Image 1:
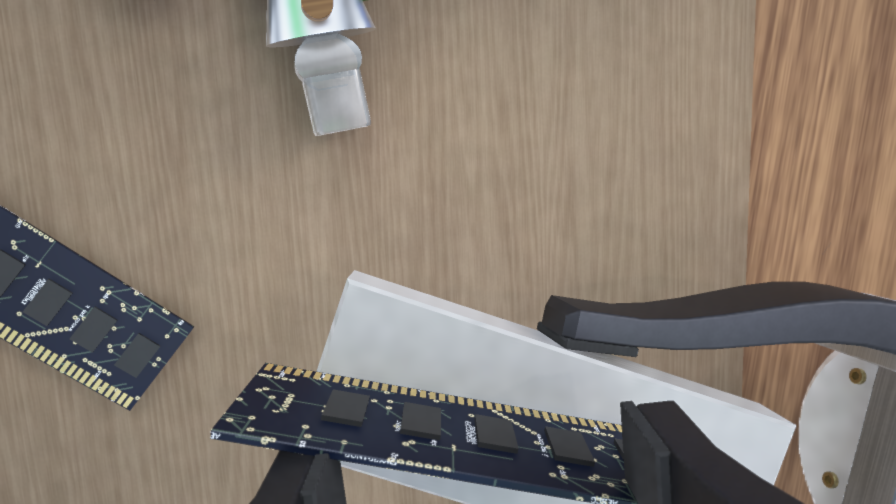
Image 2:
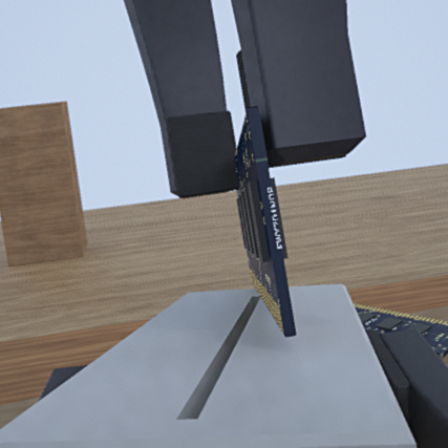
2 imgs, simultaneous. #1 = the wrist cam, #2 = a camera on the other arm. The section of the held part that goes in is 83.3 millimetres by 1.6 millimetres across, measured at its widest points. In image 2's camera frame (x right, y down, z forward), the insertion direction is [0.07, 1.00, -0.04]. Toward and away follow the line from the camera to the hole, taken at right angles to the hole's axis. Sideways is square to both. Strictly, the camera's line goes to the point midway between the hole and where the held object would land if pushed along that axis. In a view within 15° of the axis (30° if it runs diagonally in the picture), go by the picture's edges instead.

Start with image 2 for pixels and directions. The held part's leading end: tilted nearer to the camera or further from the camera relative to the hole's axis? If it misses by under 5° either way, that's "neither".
neither
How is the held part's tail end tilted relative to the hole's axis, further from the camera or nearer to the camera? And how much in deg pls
Further, 1°
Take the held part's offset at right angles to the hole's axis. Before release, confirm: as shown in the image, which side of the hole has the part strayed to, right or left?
Right
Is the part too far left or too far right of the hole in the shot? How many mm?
Right, 5.8 mm
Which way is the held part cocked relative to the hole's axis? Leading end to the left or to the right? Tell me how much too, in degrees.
Right, 5°
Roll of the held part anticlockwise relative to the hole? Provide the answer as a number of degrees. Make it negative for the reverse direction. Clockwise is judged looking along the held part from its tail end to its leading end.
+8
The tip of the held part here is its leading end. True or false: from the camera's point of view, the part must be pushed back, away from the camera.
False
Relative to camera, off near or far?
Far
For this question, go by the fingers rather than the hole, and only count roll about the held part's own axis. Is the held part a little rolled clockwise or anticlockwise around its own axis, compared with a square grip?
Clockwise
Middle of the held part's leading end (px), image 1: [461, 400]
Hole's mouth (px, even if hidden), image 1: [567, 448]
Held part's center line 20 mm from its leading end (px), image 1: [465, 445]
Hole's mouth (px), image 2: [235, 332]
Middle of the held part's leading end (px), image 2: [266, 301]
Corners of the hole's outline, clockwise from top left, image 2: [251, 297], [260, 296], [200, 413], [179, 414]
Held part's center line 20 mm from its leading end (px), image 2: [250, 200]
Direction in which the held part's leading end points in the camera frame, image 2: [0.16, 0.98, -0.06]
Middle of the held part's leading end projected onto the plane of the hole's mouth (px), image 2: [267, 306]
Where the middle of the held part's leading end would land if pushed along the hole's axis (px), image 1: [461, 398]
